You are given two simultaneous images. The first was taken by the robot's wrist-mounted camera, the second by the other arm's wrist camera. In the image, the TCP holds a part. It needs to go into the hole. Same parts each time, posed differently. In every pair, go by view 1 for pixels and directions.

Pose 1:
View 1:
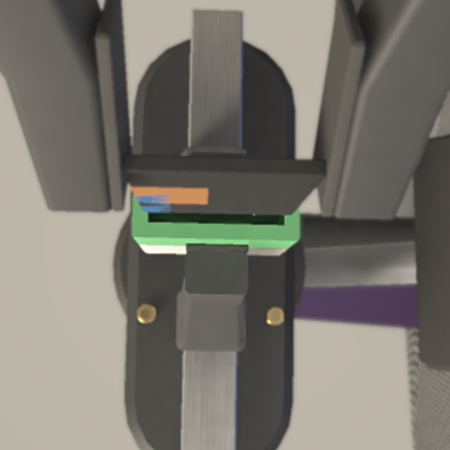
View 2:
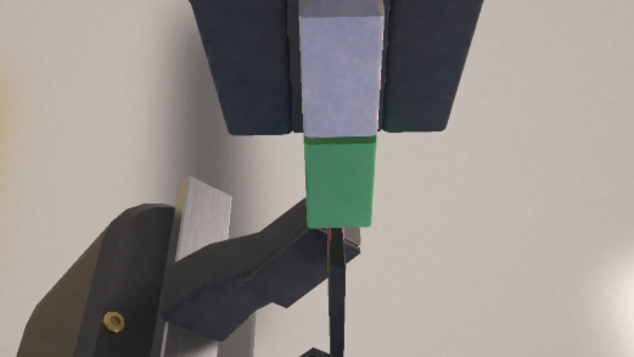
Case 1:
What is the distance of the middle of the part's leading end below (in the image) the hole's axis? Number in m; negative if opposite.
0.0000
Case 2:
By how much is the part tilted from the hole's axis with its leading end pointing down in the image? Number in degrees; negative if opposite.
0.0
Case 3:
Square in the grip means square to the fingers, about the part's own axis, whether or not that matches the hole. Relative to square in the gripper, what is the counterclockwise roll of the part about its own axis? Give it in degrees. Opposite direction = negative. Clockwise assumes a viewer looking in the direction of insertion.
0.0
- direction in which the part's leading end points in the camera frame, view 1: [-0.03, 0.10, 0.99]

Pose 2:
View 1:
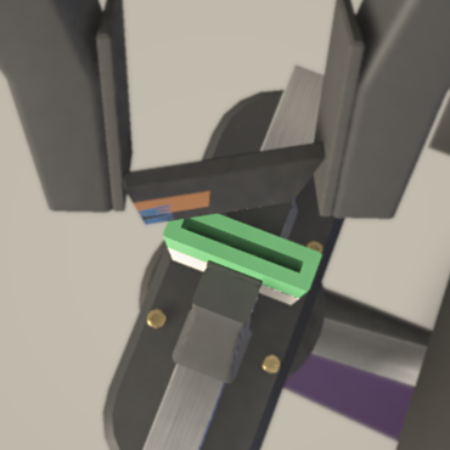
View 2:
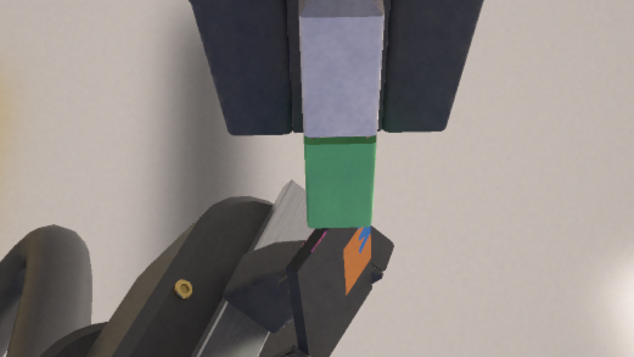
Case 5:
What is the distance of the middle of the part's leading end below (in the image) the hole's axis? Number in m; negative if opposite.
-0.0025
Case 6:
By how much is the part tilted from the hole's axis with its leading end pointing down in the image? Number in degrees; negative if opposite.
-3.8
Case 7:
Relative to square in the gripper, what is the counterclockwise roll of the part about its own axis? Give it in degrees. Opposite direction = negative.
10.4
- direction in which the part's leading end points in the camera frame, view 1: [-0.03, 0.10, 0.99]
